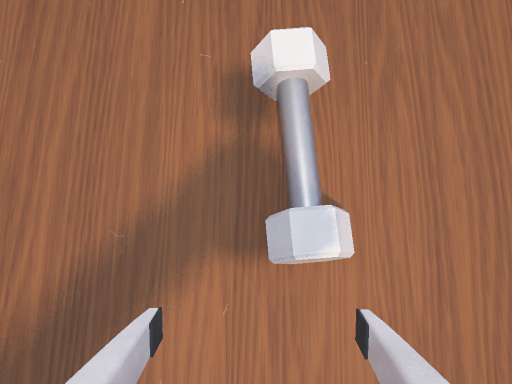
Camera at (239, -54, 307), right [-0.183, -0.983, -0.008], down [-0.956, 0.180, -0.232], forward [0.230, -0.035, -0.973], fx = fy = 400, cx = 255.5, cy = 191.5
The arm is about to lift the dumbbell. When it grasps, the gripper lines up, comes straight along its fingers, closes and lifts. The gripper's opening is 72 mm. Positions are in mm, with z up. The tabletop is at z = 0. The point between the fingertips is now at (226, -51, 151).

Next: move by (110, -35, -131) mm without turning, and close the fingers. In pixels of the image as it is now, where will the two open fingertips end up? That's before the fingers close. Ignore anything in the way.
(230, 149) and (325, 149)

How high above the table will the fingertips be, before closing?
20 mm

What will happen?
It's held firmly, and lifts cleanly.

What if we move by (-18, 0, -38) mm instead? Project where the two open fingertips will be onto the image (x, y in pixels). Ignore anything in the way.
(187, 357) and (345, 358)

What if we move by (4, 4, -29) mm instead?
(168, 309) and (329, 310)
